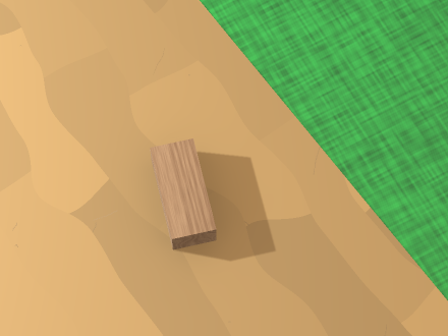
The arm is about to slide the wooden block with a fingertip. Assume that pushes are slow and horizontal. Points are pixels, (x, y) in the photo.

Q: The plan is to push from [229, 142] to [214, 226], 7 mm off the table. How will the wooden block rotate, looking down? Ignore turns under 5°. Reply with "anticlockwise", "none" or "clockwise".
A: clockwise
